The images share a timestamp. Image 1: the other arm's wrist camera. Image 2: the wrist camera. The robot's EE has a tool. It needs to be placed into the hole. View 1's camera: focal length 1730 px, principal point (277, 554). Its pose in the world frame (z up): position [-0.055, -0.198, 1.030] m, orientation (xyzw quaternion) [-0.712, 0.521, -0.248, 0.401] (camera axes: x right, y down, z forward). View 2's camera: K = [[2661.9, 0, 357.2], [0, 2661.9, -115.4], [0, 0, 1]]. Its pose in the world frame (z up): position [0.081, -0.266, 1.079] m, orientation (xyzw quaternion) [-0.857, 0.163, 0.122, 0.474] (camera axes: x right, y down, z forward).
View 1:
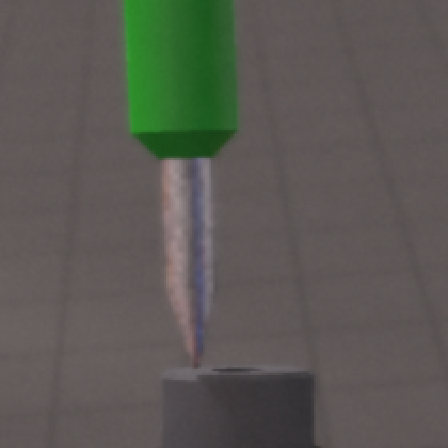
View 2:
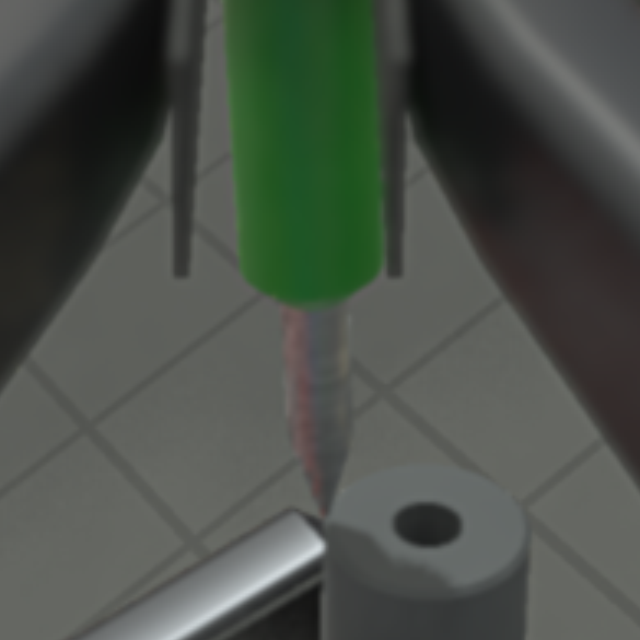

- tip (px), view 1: (195, 368)
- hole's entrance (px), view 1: (237, 370)
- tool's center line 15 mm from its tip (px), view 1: (186, 172)
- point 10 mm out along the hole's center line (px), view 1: (235, 245)
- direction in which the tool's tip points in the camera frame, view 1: [0.03, 0.97, 0.22]
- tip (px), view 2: (324, 514)
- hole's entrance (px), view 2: (427, 524)
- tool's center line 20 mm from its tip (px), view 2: (310, 231)
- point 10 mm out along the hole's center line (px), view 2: (432, 387)
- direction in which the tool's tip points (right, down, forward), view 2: [0.04, 0.91, 0.42]
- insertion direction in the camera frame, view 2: [-0.02, 0.91, 0.42]
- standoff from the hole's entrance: 0.6 mm
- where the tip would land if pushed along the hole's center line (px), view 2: (324, 521)
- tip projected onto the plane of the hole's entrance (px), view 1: (195, 375)

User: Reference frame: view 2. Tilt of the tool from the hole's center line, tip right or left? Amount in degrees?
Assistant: 3° right

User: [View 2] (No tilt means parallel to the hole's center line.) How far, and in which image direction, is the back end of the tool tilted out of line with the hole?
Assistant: 3° to the left

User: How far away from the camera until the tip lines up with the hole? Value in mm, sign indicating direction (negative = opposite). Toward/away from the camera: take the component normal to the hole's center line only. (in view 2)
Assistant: 0.0

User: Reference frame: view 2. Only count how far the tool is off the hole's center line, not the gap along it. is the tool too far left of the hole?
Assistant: yes

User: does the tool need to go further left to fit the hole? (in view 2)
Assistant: no
